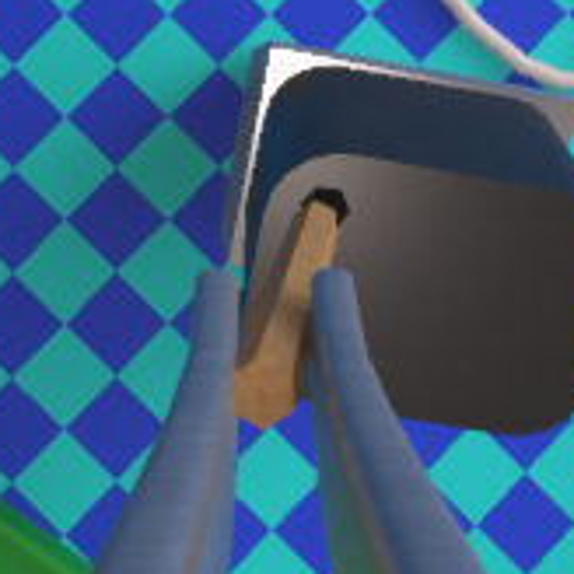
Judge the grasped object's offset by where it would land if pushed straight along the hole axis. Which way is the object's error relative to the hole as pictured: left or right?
Left
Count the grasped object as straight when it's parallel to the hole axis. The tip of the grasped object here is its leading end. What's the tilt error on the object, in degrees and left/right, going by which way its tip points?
5.1° right
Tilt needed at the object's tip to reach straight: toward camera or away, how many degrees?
Toward, 13.0°
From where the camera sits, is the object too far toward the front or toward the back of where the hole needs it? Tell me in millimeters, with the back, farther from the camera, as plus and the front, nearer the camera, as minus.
+1.9 mm
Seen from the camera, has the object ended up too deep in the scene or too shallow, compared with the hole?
Too deep
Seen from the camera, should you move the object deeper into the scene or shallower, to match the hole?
Shallower
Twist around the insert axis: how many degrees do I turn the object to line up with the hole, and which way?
11.9°, counterclockwise
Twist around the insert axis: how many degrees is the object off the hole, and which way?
11.9°, clockwise
